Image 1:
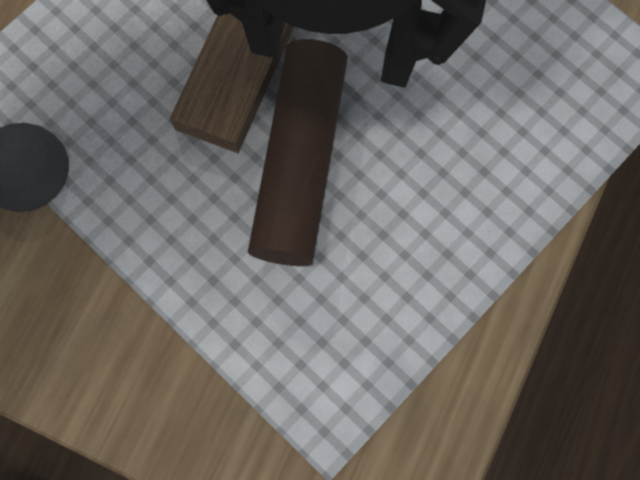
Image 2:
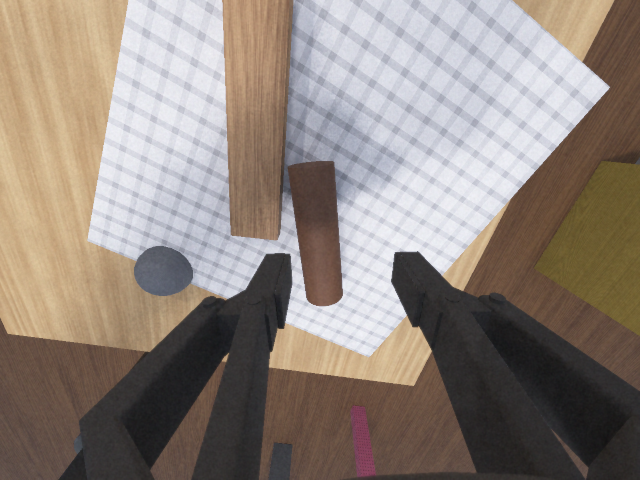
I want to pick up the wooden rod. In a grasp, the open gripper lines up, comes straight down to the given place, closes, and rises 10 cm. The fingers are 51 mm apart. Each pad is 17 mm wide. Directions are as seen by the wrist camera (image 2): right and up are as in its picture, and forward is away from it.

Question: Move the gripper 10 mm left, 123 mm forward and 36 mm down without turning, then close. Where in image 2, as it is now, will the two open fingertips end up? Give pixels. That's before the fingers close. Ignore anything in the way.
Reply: (295, 289) and (345, 288)

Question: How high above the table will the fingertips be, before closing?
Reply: 11 mm

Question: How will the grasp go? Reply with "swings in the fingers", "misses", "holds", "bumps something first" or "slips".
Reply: holds
